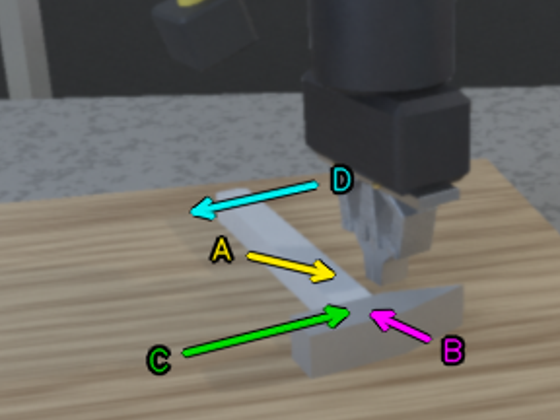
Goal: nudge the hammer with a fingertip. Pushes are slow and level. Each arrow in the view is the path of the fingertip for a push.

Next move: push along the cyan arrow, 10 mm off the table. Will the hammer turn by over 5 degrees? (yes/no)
yes
